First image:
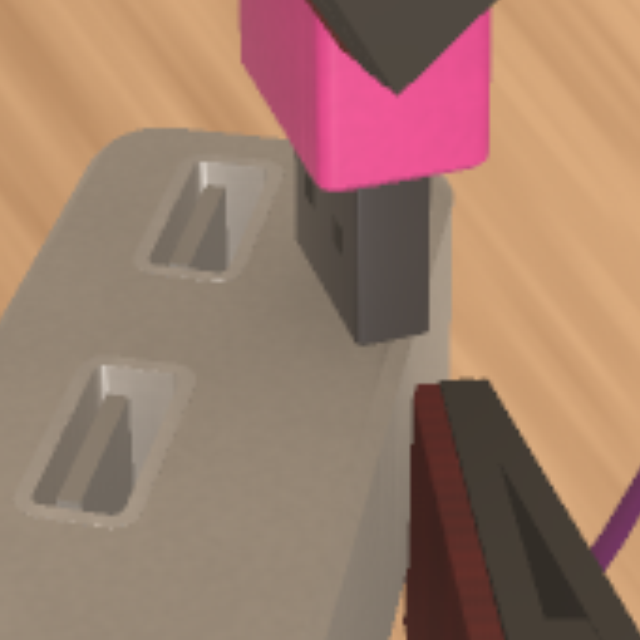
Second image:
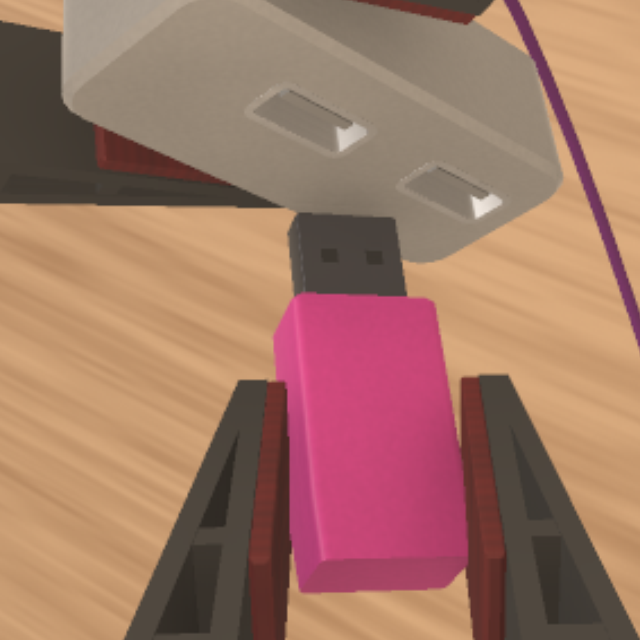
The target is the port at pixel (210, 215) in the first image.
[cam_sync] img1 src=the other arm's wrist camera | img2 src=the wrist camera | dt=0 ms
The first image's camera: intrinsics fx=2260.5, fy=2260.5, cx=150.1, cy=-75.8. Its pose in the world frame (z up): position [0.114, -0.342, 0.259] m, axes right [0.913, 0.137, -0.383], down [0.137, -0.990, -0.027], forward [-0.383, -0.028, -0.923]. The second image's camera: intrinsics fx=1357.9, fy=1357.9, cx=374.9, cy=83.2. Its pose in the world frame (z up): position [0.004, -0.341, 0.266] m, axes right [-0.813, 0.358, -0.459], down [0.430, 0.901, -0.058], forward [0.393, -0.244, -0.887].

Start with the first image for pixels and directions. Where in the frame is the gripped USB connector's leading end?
(360, 286)
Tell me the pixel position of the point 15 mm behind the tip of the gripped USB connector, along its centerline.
(359, 69)
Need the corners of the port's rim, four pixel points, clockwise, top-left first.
(196, 160), (271, 169), (226, 274), (145, 264)
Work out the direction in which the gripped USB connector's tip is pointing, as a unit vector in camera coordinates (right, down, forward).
[0.04, 0.90, 0.43]
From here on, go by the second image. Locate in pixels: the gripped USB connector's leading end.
(341, 224)
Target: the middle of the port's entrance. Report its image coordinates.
(454, 193)
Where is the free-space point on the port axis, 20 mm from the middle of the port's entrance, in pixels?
(484, 349)
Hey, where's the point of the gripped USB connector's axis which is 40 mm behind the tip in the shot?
(385, 569)
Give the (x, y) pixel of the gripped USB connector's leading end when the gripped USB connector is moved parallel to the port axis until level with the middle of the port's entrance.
(340, 215)
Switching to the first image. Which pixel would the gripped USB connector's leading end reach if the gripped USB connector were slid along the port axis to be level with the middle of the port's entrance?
(360, 302)
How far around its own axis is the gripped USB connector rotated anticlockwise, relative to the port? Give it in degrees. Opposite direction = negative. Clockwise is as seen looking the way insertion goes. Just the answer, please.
30
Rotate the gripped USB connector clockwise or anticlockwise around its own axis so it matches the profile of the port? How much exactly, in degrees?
Clockwise, 30 deg
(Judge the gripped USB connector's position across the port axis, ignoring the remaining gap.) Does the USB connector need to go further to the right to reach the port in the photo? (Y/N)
N
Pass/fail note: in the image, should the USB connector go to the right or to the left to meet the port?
To the left
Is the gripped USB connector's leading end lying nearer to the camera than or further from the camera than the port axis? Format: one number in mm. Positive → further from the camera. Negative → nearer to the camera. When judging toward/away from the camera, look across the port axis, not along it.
-10.0
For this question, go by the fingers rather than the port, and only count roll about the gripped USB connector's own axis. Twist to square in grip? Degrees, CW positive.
-17°
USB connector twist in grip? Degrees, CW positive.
+17°
